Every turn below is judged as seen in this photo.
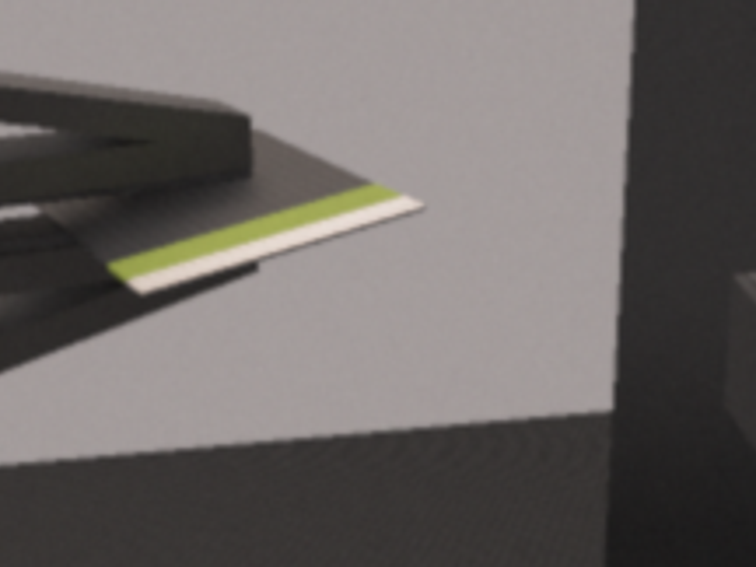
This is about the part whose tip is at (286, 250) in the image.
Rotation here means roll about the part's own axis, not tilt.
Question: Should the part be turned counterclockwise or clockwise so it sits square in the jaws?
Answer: clockwise
